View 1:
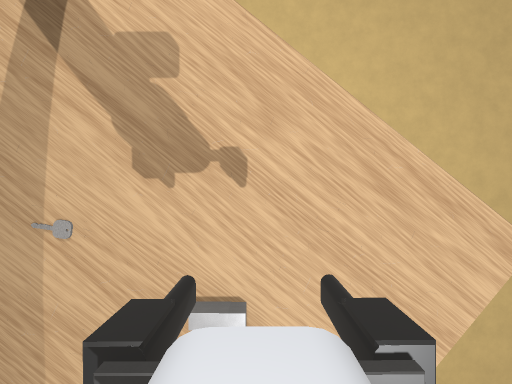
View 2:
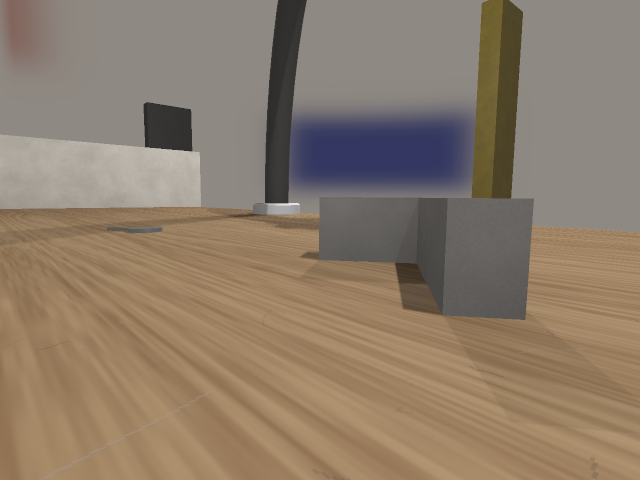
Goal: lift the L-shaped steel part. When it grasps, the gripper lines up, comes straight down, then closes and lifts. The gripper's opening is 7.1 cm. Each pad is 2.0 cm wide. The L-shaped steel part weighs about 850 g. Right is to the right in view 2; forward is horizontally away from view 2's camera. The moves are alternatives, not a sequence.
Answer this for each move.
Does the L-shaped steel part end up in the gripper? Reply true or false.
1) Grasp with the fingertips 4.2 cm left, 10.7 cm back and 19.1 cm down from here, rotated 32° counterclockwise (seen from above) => true
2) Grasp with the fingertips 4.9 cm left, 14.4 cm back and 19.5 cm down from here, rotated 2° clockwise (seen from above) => true
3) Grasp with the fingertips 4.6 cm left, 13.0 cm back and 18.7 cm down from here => true
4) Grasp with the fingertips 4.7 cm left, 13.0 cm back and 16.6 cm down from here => false
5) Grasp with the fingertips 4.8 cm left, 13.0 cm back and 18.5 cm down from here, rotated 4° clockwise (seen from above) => true
